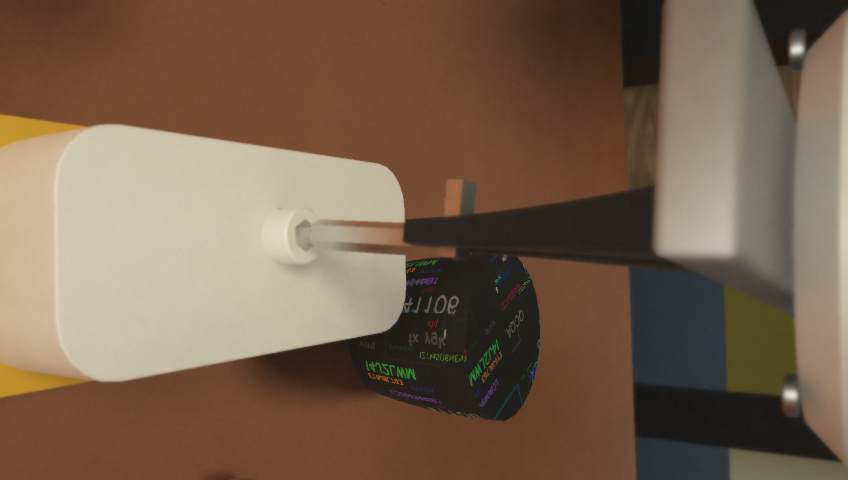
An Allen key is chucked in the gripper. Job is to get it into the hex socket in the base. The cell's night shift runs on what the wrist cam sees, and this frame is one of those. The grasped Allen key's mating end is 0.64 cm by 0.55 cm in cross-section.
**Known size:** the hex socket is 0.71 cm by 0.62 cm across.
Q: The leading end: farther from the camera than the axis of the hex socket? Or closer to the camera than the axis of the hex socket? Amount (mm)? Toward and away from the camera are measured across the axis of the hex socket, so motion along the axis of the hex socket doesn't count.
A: 0.6 mm closer
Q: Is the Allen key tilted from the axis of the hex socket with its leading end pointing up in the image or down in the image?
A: up
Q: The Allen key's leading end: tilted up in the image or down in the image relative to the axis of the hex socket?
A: up
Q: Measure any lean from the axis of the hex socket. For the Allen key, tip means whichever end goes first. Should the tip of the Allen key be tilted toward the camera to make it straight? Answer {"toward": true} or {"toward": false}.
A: {"toward": false}
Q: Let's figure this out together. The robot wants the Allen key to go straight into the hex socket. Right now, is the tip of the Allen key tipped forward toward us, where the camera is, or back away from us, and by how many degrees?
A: Forward toward us, 4 degrees.
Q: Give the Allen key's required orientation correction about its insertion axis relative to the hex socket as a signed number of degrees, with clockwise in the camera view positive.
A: -8°
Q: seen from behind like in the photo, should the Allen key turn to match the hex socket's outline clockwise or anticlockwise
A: anticlockwise
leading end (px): [316, 234]
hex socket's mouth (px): [305, 235]
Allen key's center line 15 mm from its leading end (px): [377, 237]
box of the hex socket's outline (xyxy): [295, 219, 315, 251]
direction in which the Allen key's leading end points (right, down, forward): [-0.87, -0.05, 0.48]
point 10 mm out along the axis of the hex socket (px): [342, 234]
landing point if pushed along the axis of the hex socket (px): [303, 234]
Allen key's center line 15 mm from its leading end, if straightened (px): [374, 232]
